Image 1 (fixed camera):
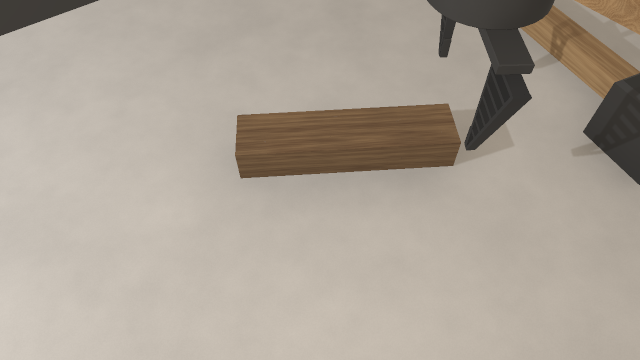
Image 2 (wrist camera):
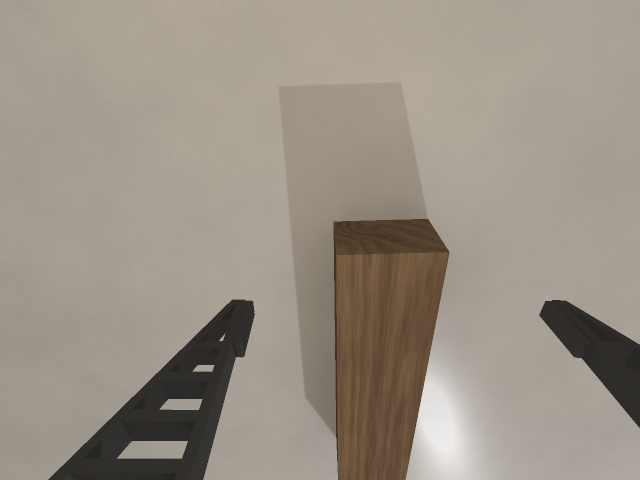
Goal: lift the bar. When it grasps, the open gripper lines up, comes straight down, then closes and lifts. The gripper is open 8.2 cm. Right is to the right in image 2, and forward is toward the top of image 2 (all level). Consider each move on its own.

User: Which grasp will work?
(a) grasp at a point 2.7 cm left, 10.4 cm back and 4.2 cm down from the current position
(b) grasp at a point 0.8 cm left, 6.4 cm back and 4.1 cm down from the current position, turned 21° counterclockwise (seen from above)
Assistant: (b)

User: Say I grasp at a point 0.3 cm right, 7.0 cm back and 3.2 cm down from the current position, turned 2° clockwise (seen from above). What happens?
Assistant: It's held firmly, and lifts cleanly.

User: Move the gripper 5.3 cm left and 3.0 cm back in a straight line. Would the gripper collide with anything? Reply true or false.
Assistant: false

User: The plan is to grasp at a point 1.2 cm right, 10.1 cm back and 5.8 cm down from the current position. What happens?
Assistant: A finger hits the table on the way in.

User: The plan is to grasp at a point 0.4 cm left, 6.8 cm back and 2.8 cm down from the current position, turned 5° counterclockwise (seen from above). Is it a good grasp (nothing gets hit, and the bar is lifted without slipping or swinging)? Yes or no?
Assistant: Yes

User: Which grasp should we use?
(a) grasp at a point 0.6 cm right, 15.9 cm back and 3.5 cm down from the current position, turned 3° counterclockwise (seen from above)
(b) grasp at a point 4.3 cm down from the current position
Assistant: (b)
